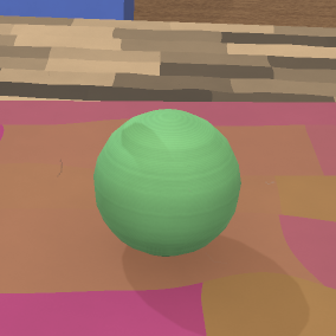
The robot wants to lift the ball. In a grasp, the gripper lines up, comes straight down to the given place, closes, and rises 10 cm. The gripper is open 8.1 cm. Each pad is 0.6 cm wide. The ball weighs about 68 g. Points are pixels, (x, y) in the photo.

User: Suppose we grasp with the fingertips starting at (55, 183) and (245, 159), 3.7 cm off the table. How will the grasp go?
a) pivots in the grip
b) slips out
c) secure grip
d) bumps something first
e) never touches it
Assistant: c
